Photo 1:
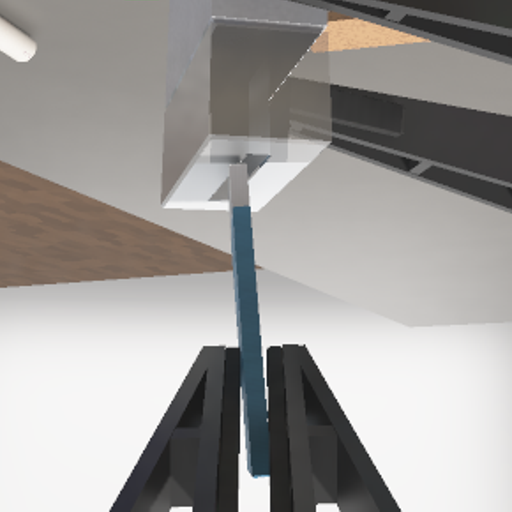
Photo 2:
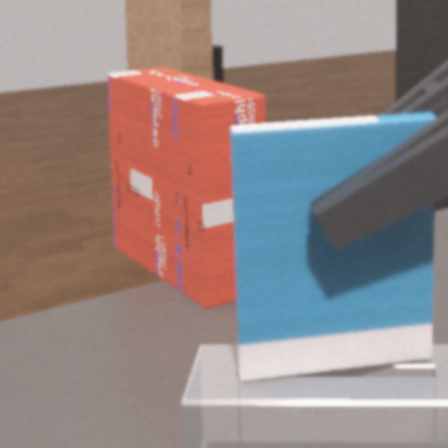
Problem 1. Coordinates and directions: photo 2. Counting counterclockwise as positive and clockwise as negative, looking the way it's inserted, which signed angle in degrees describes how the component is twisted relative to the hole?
12°
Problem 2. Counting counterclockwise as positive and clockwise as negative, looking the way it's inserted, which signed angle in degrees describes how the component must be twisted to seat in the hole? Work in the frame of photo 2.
-12°
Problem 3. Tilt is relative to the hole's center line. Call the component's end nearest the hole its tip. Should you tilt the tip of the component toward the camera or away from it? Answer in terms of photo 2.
toward
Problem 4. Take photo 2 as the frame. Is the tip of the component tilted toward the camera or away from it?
away
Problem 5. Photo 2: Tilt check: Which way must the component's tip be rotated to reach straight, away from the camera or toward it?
The tip must be rotated 5° toward the camera.
